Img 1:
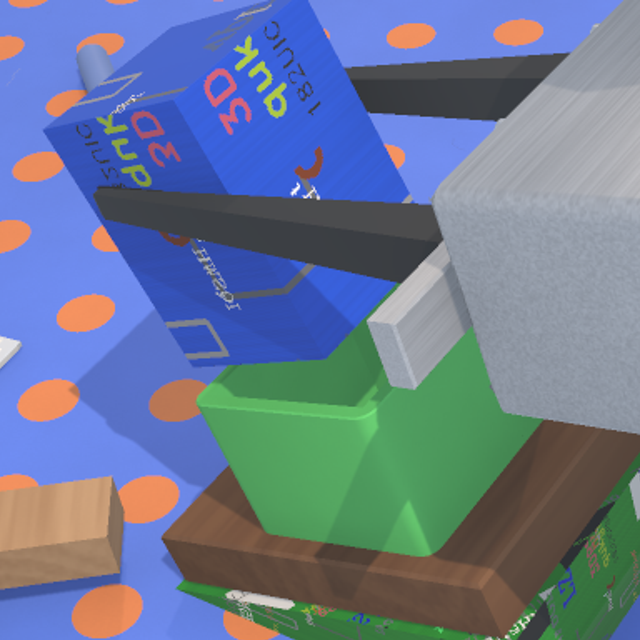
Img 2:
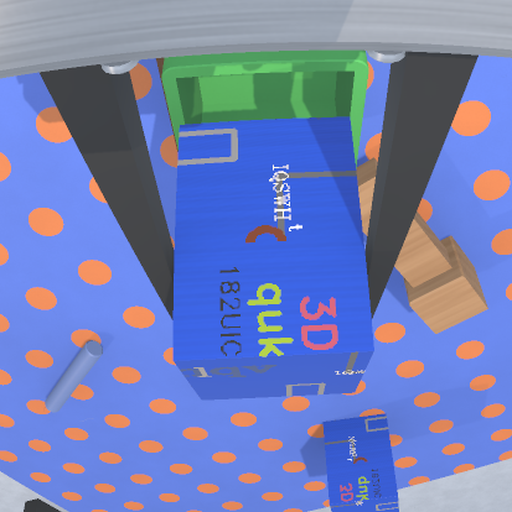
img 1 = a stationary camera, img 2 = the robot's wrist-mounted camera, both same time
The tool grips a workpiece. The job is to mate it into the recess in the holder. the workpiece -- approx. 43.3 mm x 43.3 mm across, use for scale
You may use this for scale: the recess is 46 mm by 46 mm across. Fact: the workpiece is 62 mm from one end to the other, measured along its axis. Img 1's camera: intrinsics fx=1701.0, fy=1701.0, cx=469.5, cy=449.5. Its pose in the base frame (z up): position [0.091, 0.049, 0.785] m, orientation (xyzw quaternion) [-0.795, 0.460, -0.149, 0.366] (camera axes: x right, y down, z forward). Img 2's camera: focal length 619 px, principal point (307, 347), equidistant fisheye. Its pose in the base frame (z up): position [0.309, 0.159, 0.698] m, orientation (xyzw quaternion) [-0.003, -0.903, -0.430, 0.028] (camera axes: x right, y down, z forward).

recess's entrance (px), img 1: (343, 338)
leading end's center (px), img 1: (313, 305)
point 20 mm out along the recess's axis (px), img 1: (308, 263)
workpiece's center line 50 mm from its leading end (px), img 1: (201, 111)
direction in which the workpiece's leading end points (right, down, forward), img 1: [0.43, 0.77, 0.47]
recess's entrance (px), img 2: (267, 131)
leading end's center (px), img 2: (267, 165)
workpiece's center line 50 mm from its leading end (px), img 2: (273, 333)
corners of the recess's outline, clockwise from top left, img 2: (175, 78), (354, 71), (343, 178), (197, 184)
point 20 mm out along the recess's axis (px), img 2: (269, 186)
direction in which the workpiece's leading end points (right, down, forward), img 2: [-0.06, -0.96, 0.28]
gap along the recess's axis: 8.6 mm
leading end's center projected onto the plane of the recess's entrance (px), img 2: (267, 142)
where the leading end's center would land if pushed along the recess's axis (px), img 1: (328, 336)
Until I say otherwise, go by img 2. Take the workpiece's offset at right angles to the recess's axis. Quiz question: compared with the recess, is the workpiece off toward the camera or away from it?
Away from it
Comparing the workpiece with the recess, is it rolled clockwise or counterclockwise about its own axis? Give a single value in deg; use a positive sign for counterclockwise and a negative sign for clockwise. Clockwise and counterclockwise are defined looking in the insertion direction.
0
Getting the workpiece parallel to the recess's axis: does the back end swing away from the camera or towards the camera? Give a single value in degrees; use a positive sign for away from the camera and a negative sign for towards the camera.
-6
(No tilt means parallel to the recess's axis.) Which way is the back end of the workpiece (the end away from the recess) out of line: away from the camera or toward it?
Away from the camera
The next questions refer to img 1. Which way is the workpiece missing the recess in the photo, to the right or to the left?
It's missing it to the left.
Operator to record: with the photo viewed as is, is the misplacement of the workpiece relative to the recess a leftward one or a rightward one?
Leftward
